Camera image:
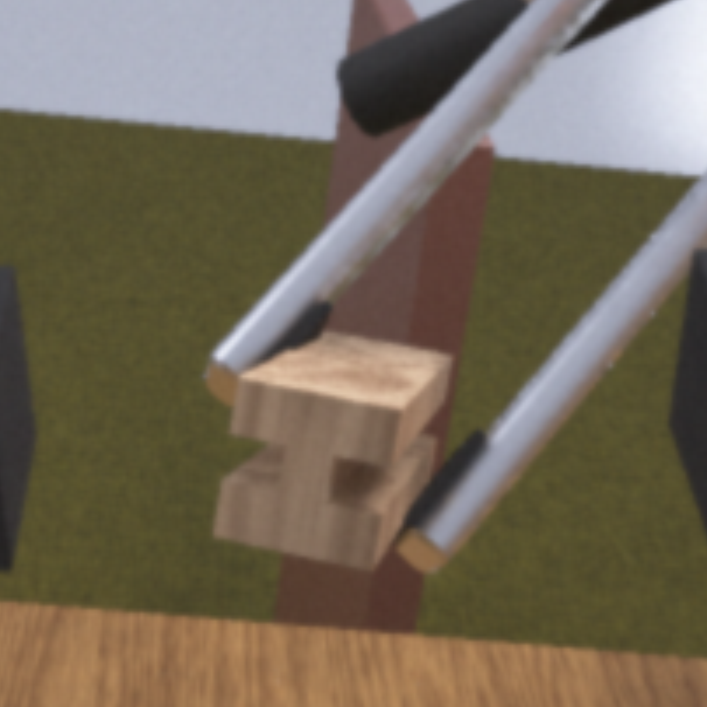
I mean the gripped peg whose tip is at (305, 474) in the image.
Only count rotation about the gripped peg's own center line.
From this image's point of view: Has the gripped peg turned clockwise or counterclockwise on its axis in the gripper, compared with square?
counterclockwise
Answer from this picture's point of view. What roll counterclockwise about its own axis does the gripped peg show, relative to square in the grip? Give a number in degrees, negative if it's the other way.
+29.4
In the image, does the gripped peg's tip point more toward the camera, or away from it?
toward
